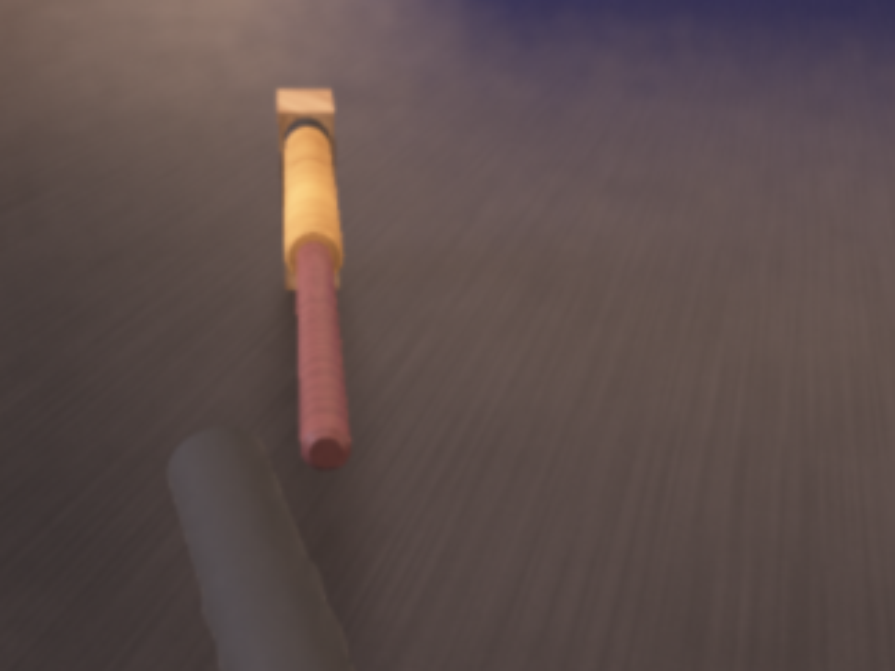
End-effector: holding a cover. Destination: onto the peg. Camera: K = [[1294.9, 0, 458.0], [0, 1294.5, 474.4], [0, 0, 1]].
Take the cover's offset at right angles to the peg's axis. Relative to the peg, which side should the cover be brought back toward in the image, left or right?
Right
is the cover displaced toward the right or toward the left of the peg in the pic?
toward the left
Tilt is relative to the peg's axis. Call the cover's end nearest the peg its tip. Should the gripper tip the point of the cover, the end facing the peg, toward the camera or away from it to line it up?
Away from it
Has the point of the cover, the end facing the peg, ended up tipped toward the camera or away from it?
Toward the camera
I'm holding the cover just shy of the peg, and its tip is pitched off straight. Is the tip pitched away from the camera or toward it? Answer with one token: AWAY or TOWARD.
TOWARD
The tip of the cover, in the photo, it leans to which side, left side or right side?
left
